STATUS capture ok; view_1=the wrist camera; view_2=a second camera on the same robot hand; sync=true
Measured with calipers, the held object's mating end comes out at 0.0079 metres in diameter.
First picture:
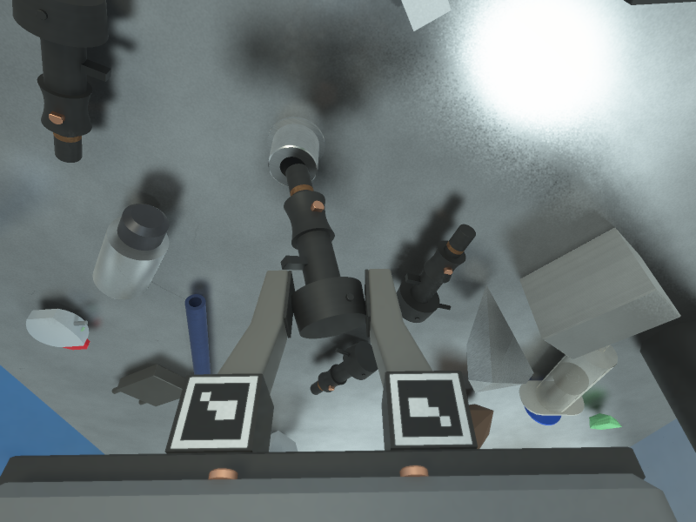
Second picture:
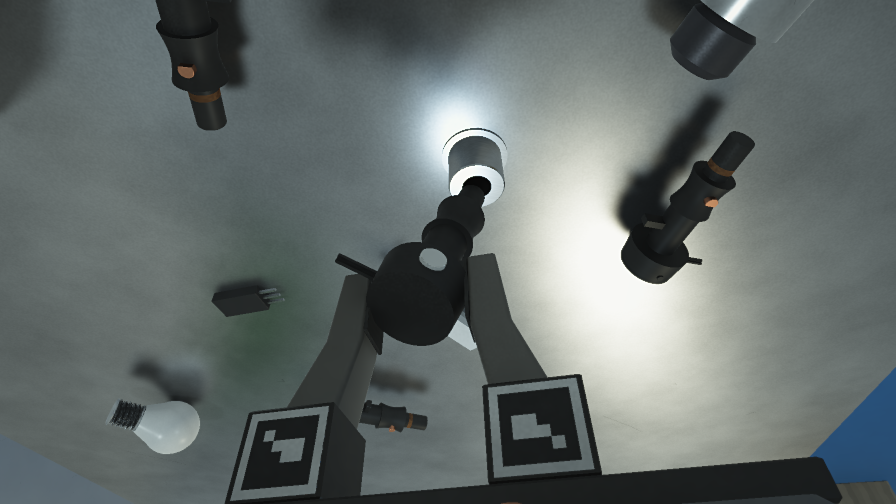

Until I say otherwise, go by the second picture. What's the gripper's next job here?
Tilt the held object's tail end 15° right and 16° farther from the camera, pivoting on its tip. Move the held object 2 mm right and 1 mm closer to the camera. Then slide it straight in.
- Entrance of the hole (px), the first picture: x=292, y=167
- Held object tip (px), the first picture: x=296, y=171
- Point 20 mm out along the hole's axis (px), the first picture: x=287, y=205
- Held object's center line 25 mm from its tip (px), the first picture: x=311, y=233
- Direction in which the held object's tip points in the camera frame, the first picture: [-0.24, -0.88, 0.42]
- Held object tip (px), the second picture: x=472, y=196
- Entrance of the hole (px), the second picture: x=476, y=187
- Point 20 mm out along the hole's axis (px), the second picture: x=480, y=234
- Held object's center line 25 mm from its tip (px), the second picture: x=449, y=237
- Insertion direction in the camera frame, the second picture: [-0.01, -0.73, 0.68]
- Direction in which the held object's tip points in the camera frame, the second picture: [0.28, -0.52, 0.81]
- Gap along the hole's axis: 3 mm
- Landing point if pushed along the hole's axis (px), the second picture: x=471, y=189
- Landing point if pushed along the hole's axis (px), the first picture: x=297, y=166
